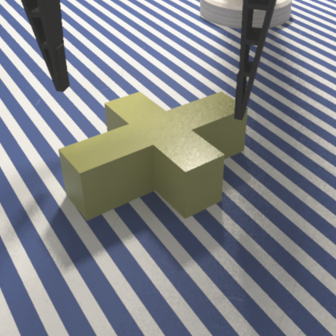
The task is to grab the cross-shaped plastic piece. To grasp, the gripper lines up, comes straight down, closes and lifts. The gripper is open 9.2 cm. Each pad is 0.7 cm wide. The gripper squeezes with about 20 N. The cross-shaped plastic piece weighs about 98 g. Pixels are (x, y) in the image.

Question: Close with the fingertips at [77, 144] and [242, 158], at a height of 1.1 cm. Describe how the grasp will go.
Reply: It's held firmly, and lifts cleanly.
